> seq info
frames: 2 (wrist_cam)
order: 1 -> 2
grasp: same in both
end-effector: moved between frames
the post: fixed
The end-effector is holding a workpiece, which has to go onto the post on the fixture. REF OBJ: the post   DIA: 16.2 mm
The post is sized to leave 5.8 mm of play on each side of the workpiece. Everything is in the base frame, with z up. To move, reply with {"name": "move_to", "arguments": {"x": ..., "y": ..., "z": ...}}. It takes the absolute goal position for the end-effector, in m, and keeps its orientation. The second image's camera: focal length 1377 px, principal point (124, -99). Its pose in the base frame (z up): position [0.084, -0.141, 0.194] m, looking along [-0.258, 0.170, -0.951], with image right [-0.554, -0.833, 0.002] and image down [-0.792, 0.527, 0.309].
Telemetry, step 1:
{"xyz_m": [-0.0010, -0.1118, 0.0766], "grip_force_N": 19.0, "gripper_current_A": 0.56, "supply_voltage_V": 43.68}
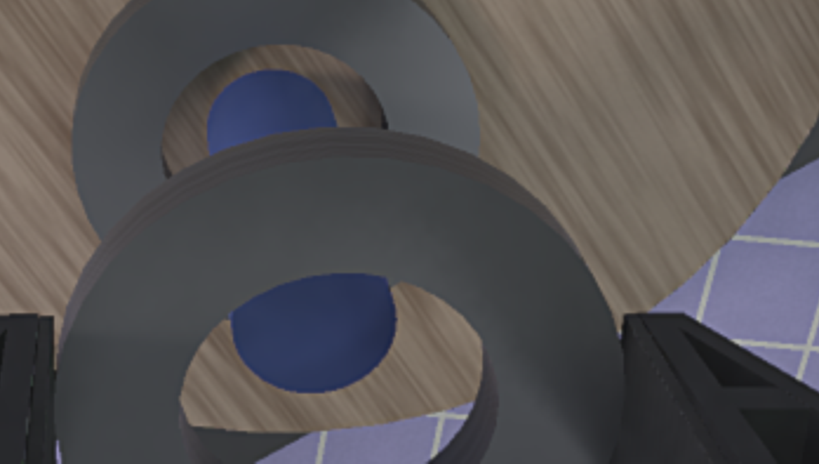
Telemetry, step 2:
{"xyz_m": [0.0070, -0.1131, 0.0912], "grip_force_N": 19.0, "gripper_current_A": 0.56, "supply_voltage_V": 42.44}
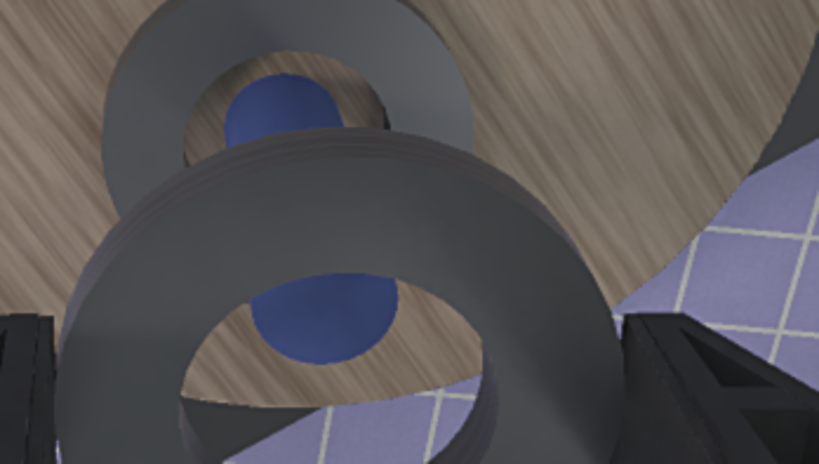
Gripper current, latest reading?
0.56 A

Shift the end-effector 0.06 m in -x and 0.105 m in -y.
{"name": "move_to", "arguments": {"x": -0.0530, "y": -0.2181, "z": 0.0912}}
